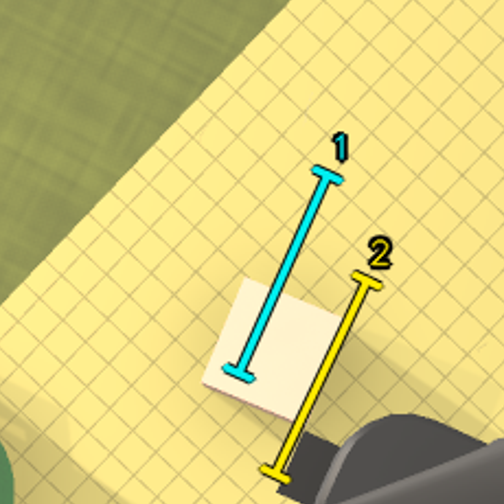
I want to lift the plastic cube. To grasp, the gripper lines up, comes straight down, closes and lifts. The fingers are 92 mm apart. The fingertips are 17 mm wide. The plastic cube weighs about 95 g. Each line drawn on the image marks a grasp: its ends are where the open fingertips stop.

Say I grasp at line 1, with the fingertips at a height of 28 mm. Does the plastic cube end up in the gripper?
No.
